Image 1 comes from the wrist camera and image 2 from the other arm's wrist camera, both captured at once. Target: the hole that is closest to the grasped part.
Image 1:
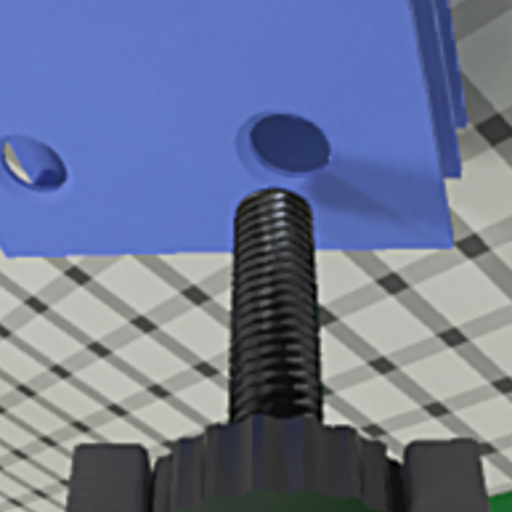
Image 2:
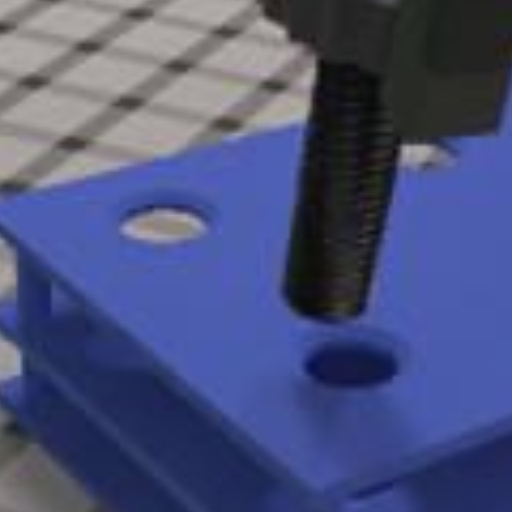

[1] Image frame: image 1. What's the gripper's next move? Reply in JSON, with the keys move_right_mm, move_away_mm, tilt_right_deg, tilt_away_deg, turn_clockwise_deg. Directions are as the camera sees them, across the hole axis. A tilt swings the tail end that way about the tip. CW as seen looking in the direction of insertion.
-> {"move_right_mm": -1.0, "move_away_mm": -3.8, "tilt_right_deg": -13, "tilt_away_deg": 5, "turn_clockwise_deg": 0}
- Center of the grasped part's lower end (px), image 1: (273, 215)
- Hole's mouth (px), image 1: (287, 152)
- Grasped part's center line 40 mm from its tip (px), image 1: (276, 450)
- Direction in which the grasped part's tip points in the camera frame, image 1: [-0.02, -0.74, 0.67]
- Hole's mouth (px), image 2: (350, 355)
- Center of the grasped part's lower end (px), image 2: (325, 295)
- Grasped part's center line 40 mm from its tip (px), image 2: (373, 33)
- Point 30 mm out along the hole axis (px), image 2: (359, 146)
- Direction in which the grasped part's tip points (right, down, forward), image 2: [-0.17, 0.72, 0.67]
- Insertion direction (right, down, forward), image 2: [-0.06, 0.86, 0.51]
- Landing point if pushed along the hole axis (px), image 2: (322, 360)
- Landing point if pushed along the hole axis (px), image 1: (287, 171)
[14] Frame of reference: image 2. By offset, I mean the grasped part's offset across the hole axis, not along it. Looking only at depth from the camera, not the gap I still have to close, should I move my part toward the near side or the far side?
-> Toward the far side.
